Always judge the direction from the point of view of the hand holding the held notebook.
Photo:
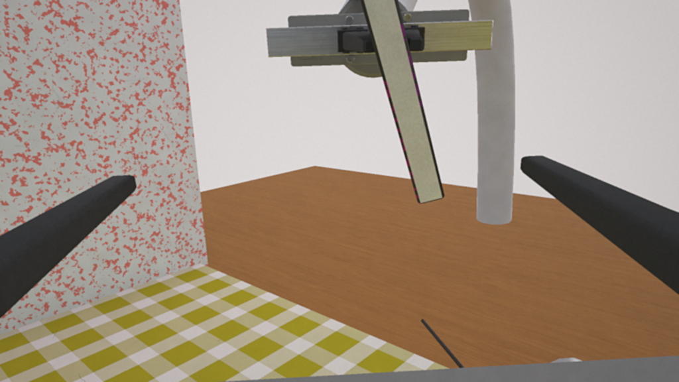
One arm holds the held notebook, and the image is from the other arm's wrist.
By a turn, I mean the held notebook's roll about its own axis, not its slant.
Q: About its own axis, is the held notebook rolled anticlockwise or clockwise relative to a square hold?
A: clockwise
